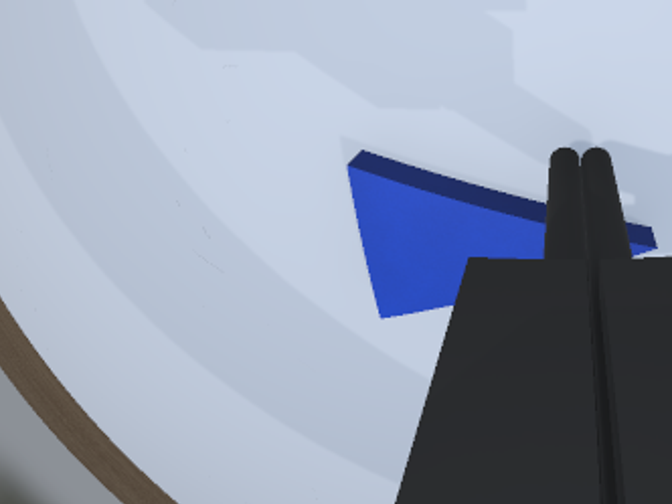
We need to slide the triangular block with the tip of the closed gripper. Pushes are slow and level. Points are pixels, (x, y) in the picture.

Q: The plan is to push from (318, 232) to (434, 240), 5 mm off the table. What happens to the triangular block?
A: It slides along with almost no turn.

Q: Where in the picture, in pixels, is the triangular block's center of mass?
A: (459, 242)

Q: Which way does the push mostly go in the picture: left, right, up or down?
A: right
